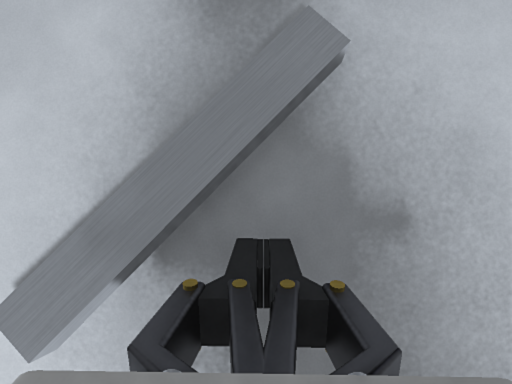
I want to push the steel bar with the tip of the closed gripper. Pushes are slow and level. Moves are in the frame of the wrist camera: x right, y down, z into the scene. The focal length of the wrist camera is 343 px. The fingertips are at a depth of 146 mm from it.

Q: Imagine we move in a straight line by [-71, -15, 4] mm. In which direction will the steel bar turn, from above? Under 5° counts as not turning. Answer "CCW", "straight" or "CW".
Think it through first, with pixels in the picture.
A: The push goes from [263, 256] to [99, 220].
In the picture, it goes mostly left.
The center of mass is at [184, 175].
The push's line passes below the center of mass.
Pushing left, below the center of mass, turns it clockwise.
Answer: CW

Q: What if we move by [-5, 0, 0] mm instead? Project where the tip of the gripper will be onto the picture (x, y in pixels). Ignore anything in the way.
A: [250, 256]

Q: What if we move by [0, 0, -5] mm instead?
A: [263, 260]
